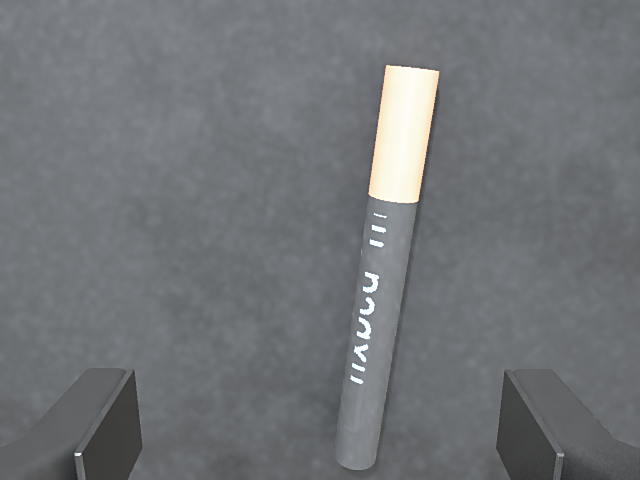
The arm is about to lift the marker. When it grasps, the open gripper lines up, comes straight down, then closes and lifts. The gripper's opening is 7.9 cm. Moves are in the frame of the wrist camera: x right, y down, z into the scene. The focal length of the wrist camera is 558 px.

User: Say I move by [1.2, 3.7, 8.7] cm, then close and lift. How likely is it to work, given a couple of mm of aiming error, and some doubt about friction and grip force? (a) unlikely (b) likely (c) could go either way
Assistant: b
